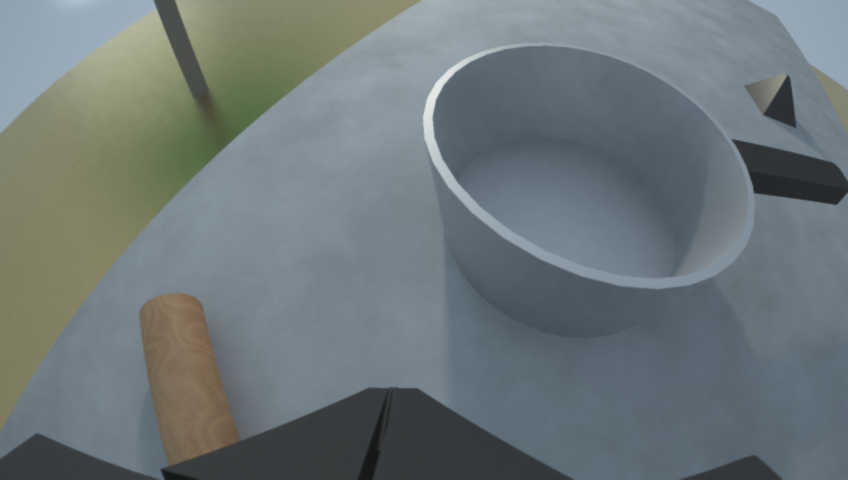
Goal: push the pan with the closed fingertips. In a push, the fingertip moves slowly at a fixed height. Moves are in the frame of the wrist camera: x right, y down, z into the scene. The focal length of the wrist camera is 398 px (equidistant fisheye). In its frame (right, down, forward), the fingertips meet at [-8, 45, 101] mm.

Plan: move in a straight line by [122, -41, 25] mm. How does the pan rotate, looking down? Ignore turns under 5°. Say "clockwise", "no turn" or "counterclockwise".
counterclockwise

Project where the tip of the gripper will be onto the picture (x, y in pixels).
[714, 250]

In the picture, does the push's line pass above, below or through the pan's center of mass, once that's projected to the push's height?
Below it

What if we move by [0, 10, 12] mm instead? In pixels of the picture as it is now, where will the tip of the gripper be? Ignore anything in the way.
[397, 420]

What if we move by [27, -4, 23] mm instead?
[481, 366]

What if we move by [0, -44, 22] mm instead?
[397, 241]
